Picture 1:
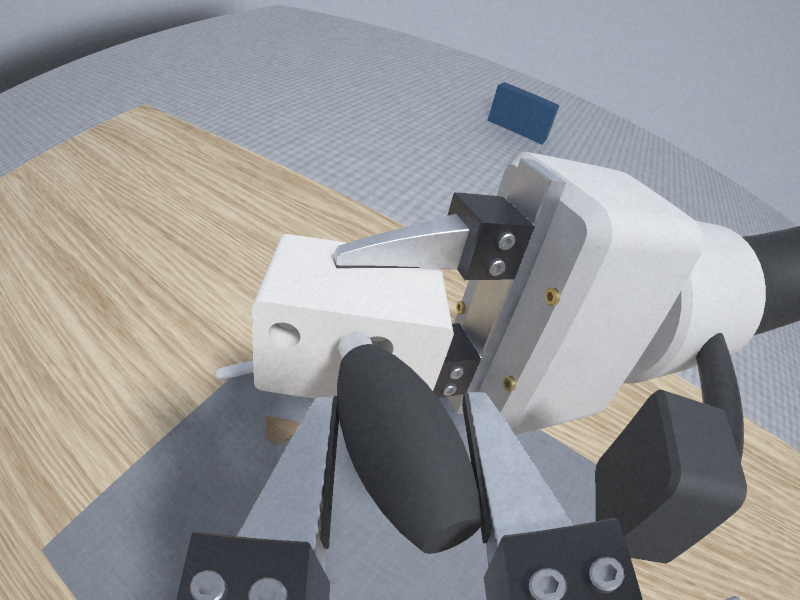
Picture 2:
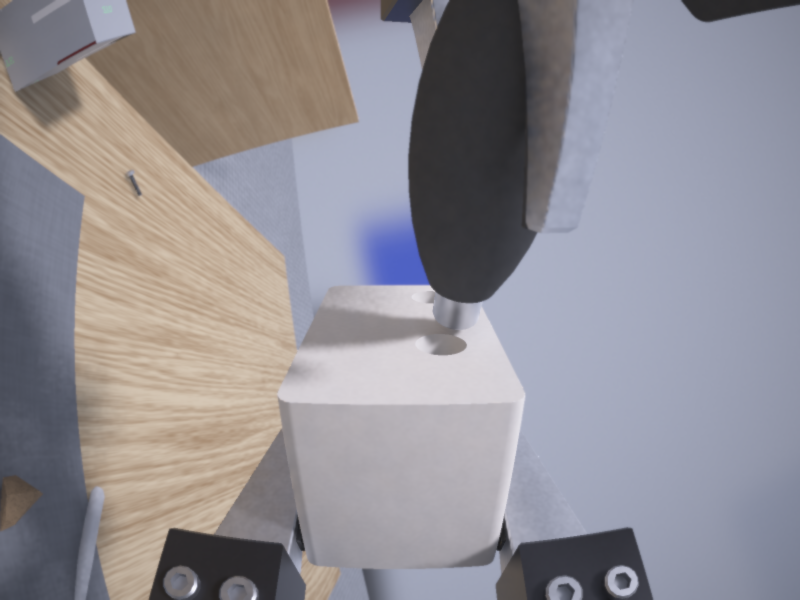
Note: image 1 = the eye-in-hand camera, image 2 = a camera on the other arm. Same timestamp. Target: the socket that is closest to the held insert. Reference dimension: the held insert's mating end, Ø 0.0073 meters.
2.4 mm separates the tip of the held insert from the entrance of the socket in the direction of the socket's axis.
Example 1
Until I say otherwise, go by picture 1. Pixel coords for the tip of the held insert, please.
(353, 343)

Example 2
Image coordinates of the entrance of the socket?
(377, 348)

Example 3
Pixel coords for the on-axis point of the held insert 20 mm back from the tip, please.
(385, 409)

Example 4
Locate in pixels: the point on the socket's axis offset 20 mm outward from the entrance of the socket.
(375, 417)

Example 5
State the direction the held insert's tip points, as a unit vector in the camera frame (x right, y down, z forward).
[-0.37, -0.53, 0.76]

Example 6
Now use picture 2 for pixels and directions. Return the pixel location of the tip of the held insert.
(455, 314)

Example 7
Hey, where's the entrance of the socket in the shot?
(441, 344)

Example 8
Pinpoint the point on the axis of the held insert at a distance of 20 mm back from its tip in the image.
(478, 198)

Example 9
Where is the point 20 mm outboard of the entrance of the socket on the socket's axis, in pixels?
(445, 205)

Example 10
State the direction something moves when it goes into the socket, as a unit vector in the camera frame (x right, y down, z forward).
[0.00, 0.95, 0.31]

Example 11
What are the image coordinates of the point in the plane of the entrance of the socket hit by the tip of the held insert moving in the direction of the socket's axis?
(454, 329)

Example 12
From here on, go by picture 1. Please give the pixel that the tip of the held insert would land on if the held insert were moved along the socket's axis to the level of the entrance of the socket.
(354, 336)

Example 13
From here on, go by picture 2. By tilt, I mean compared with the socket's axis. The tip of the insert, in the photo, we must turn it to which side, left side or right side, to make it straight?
right

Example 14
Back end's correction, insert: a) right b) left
b

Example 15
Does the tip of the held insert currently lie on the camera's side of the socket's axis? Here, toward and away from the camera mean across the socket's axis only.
No

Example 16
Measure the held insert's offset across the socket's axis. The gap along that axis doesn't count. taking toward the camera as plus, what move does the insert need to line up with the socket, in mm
+5.9 mm

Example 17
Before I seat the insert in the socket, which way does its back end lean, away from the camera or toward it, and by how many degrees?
Toward the camera, by 19 degrees.

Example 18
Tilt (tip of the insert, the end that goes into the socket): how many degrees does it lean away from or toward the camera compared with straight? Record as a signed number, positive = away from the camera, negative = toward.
19°

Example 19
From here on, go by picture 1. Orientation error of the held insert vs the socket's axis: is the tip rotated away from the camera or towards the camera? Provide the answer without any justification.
Away

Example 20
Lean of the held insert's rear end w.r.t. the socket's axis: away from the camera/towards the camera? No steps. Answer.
Towards
